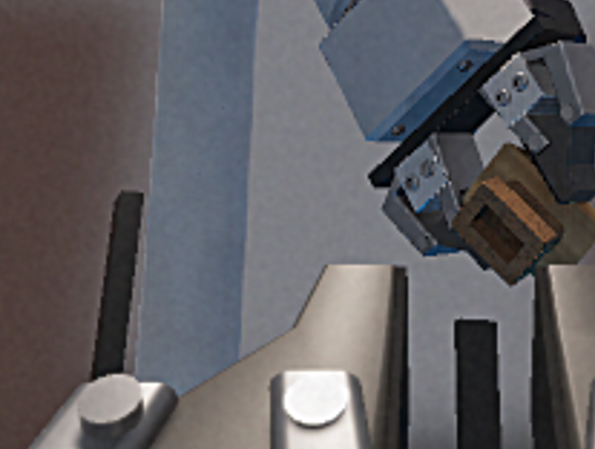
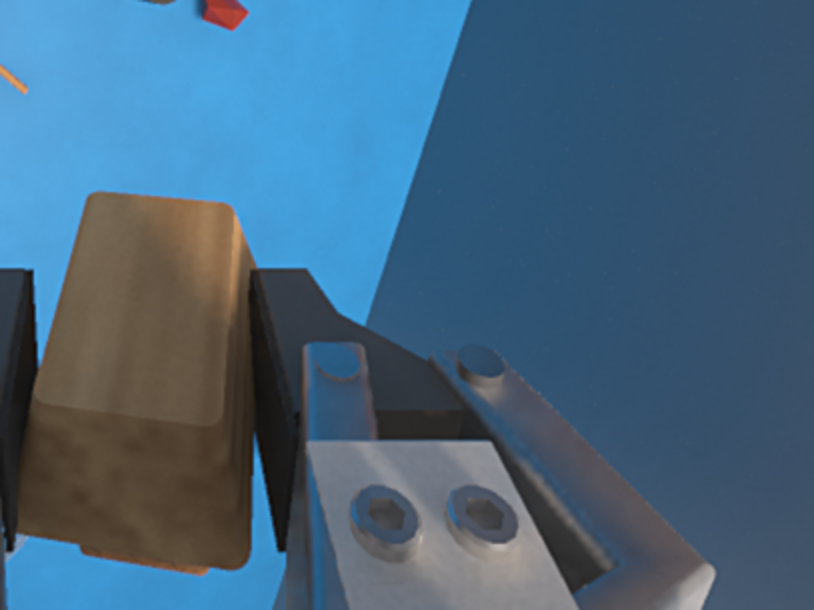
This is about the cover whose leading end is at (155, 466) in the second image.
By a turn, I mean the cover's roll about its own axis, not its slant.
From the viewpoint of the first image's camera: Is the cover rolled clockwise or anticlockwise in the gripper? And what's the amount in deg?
anticlockwise, 10°
